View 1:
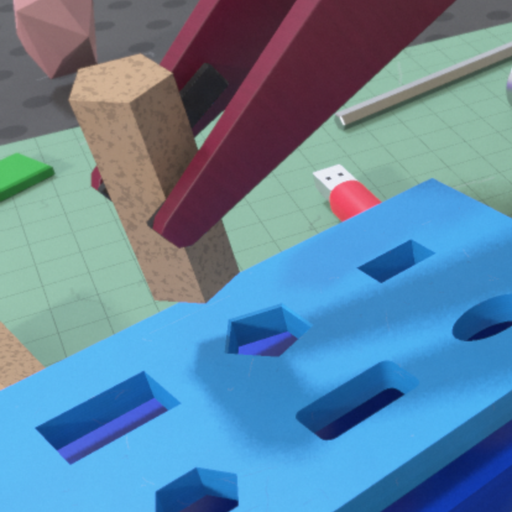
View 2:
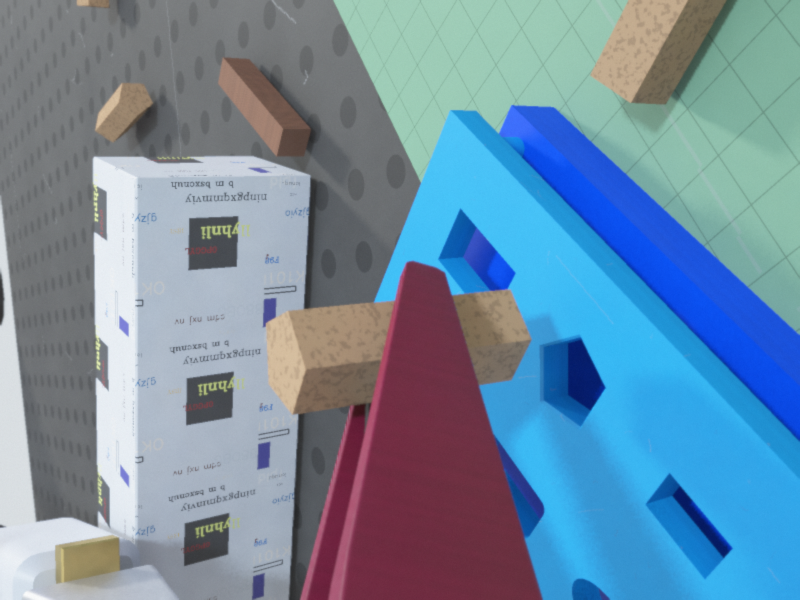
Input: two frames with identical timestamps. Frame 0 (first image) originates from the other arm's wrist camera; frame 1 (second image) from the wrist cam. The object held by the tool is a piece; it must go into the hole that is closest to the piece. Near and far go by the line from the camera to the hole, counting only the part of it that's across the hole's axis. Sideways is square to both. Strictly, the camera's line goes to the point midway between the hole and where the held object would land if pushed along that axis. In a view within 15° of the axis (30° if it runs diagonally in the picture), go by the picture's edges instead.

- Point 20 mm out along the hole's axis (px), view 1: (240, 241)

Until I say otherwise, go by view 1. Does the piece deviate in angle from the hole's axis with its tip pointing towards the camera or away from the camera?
Away

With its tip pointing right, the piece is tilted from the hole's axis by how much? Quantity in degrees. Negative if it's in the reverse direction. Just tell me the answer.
+2

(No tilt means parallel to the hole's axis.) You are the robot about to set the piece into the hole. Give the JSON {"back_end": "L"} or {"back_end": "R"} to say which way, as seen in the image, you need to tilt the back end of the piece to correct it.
{"back_end": "R"}

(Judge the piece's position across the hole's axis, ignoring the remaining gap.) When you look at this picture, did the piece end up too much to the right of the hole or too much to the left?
left

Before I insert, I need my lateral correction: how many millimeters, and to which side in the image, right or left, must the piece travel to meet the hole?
9.3 mm, right
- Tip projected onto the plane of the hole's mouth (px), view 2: (558, 324)
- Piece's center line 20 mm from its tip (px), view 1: (158, 184)

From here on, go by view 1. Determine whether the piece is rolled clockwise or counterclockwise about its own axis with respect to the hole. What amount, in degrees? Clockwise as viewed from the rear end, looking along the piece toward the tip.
0 degrees
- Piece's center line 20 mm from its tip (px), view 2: (397, 346)
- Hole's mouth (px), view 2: (568, 380)
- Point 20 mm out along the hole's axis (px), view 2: (479, 397)
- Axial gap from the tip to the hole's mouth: 13.0 mm
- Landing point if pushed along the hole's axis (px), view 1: (212, 335)
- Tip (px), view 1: (194, 278)
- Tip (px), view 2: (502, 333)
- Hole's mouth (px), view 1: (265, 331)

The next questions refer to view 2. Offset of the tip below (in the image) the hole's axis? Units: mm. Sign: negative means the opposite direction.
-9.7

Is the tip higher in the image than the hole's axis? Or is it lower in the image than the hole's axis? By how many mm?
9.7 mm higher

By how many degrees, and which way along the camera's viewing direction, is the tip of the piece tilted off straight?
5° toward the camera
